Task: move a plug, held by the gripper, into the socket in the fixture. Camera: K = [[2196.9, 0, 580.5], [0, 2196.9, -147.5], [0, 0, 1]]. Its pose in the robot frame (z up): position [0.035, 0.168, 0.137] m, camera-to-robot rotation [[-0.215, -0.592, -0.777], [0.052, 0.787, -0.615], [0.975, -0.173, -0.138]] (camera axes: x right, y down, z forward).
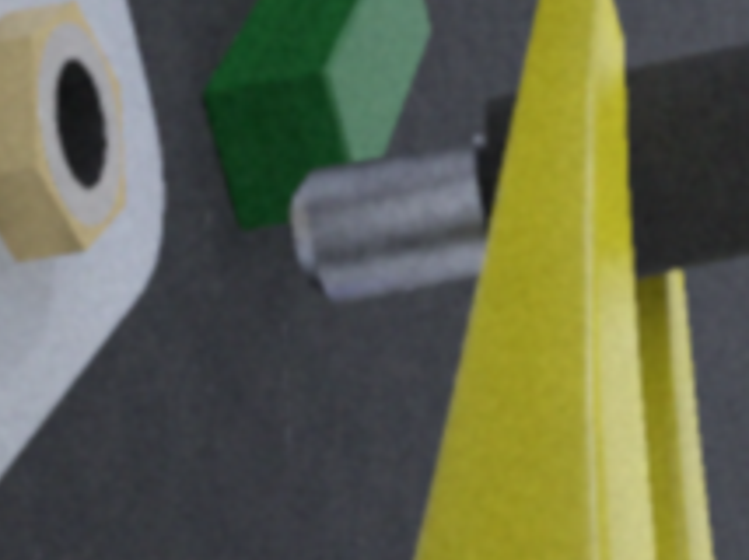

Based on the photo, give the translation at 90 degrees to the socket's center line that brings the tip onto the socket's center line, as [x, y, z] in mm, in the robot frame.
[3.5, -9.8, 0.0]

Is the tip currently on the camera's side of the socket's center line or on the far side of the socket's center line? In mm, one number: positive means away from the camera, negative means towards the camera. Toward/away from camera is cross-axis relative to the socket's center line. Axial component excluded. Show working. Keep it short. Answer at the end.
Tip at (306, 241), socket at (80, 123)
Gap along the axis ≈ 15.4 mm
Pushed straight in, it lands at (88, 274)
Its miss has a component of 11.8 px towards the camera
Scale that way ≈ 5.58 px/mm
Offset = 11.8 / 5.58 = 2.1 mm
Final answer: -2.1

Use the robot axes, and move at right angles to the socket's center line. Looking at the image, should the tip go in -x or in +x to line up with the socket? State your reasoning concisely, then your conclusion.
Move down in the image ≈ -10.2 mm, along [-0.52, 0.85, 0.00]
Move away from the camera ≈ 2.1 mm, along [-0.85, -0.52, 0.00]
x: -10.2 × -0.52 + 2.1 × -0.85 = 3.5 mm
Final answer: +x

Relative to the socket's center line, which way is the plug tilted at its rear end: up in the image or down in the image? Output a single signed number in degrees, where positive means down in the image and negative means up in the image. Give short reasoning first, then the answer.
Tip at (306, 241)
20 mm back along its center line: (598, 179)
If it were straight, that would be at (599, 195)
The difference has a component of 15.4 px up in the image
At about 15.36 px/mm, that's 15.4 / 15.36 = 1.0 mm
Its rear end leans asin(1.0 / 20) = 3° that way, so its tip points down in the image
Final answer: -3

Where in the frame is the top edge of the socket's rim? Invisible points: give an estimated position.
(72, 57)

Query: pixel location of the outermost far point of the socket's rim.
(105, 121)

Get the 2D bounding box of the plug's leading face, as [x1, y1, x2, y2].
[292, 194, 320, 288]

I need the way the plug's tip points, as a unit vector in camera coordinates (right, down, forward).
[-0.97, 0.22, 0.08]

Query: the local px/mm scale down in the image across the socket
14.5
